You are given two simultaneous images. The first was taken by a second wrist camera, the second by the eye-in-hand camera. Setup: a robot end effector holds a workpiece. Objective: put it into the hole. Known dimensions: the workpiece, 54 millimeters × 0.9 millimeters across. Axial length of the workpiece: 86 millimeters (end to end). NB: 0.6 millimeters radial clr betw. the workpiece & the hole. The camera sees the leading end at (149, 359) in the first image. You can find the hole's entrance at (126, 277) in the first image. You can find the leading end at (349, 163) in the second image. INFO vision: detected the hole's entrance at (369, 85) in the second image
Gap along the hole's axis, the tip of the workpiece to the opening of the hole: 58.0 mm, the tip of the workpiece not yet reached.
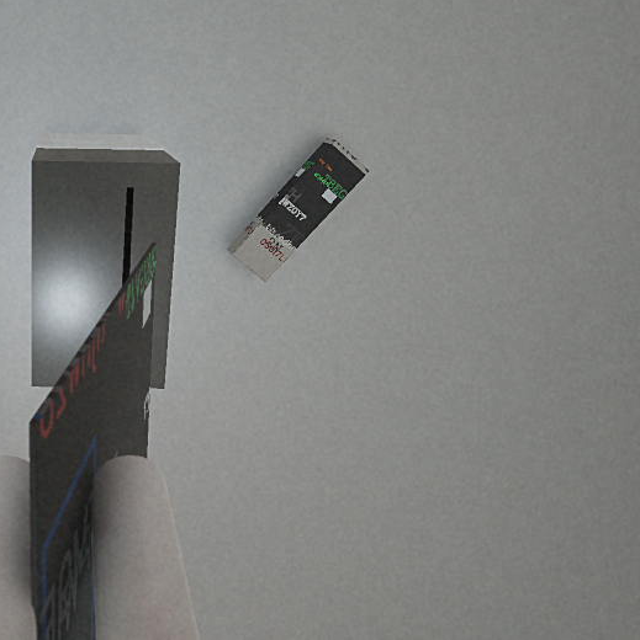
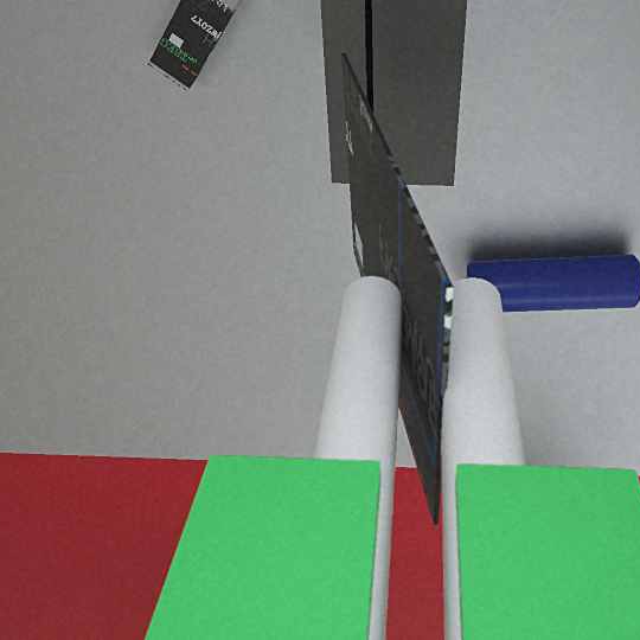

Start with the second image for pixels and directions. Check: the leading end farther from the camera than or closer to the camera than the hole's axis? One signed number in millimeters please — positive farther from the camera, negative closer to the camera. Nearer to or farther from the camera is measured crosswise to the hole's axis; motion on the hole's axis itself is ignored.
-2.0

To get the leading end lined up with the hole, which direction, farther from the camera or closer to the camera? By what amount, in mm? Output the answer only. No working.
2.0 mm farther

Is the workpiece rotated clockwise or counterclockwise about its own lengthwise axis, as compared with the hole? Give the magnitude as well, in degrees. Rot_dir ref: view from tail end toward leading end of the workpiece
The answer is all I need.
1° counterclockwise

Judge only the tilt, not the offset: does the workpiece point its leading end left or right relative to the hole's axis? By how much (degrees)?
15° left

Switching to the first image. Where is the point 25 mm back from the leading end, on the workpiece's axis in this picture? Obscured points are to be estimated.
(130, 406)

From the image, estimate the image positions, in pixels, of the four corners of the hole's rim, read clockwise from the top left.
(126, 188), (133, 189), (125, 359), (119, 359)

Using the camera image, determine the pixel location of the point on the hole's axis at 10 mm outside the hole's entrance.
(128, 287)

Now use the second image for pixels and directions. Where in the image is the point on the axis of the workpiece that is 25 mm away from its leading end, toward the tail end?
(368, 216)

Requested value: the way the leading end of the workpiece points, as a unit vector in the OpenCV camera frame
[-0.20, -0.64, 0.74]

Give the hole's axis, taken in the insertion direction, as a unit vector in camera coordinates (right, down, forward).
[0.06, -0.64, 0.76]

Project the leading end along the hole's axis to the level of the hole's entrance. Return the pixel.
(367, 79)

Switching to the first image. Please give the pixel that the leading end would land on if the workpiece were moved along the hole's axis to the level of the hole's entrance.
(127, 284)
